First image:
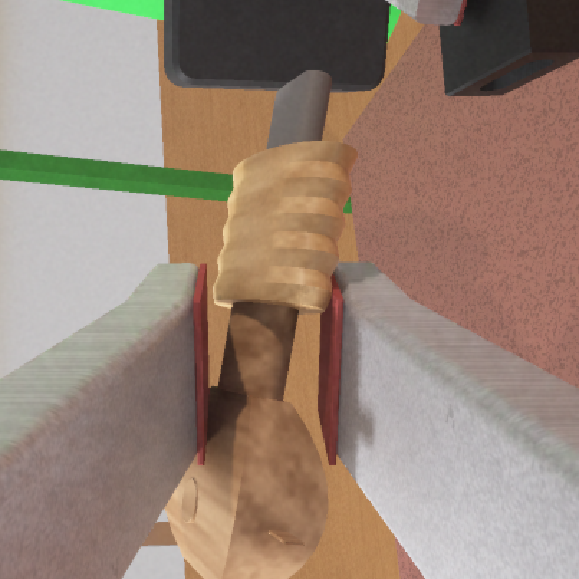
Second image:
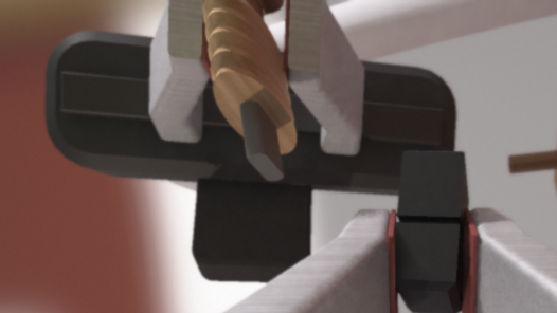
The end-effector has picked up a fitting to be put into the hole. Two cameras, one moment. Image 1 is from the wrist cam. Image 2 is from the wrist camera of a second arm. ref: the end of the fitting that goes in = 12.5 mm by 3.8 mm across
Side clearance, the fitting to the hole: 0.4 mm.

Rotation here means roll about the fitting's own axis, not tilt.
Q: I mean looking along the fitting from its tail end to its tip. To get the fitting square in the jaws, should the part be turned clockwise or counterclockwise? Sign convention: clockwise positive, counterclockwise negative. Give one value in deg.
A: -20.2
